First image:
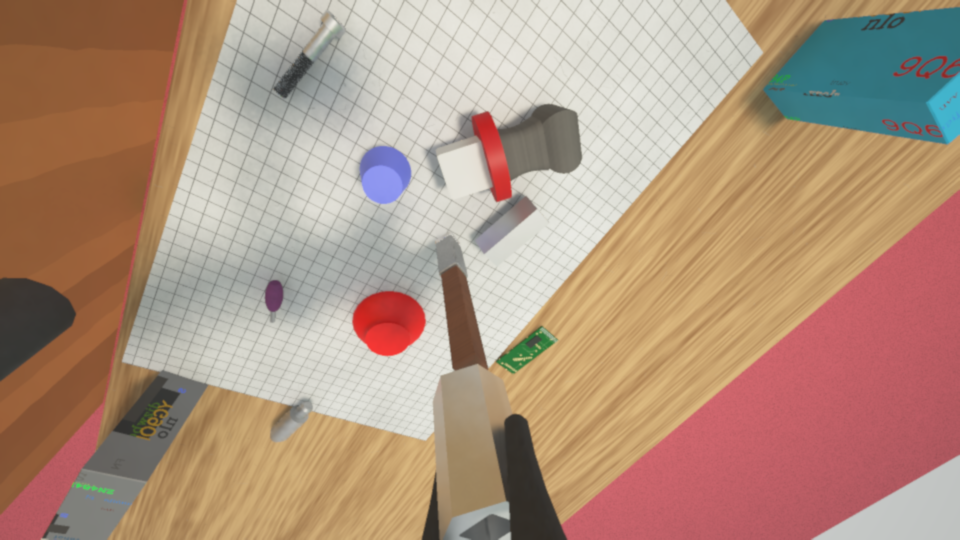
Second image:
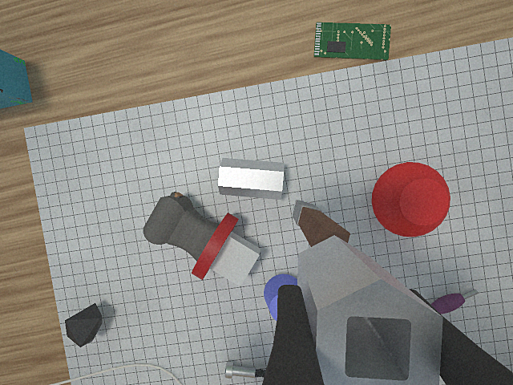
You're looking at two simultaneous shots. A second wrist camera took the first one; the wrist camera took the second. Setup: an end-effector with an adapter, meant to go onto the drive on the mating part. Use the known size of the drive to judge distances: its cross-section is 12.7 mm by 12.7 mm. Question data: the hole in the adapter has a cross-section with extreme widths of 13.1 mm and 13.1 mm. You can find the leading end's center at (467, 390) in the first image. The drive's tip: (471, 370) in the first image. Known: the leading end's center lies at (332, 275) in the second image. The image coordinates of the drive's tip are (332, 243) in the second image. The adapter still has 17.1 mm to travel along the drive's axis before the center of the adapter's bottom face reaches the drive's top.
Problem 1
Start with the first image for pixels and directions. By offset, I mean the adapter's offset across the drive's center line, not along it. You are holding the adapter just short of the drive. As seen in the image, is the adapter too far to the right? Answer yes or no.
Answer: No
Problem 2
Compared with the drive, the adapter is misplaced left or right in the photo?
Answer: Left
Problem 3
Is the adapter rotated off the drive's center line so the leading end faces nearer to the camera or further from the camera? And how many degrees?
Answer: 0°
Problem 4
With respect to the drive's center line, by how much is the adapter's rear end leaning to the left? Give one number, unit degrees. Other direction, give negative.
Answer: 0
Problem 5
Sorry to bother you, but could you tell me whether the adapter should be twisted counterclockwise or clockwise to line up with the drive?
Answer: Clockwise
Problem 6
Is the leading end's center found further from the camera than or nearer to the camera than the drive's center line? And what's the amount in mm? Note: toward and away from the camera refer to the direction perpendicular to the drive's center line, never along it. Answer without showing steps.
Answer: Nearer, 7.9 mm
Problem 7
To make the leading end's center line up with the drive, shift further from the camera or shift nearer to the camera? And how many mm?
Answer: Further, 7.9 mm
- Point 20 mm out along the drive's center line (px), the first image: (477, 407)
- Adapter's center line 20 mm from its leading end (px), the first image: (475, 435)
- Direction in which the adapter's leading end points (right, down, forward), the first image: [-0.16, -0.51, 0.85]
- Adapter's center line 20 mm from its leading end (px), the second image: (345, 295)
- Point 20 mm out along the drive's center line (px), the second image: (343, 255)
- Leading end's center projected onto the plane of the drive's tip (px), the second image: (324, 262)
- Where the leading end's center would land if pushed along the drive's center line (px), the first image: (462, 359)
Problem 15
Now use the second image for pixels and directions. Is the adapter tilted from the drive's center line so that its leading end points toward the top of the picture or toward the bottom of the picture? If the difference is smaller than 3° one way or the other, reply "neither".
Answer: neither
